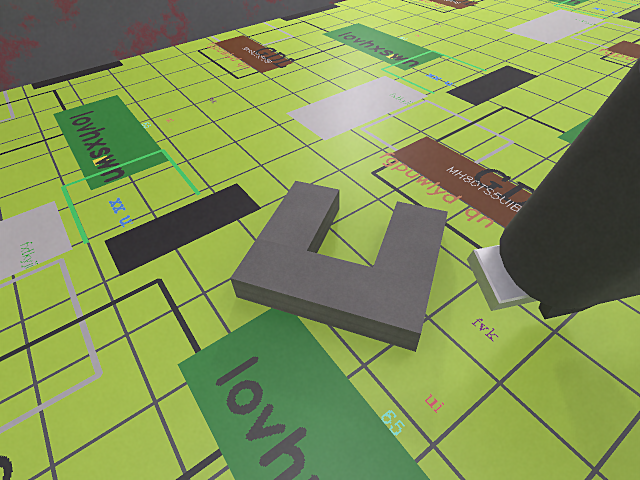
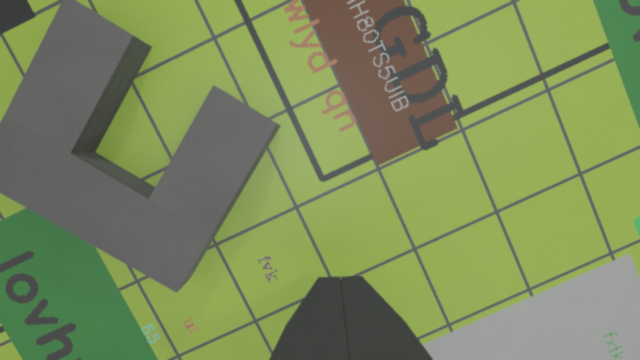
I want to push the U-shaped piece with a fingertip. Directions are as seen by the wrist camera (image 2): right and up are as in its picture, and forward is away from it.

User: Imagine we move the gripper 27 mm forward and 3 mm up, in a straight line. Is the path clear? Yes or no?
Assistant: No
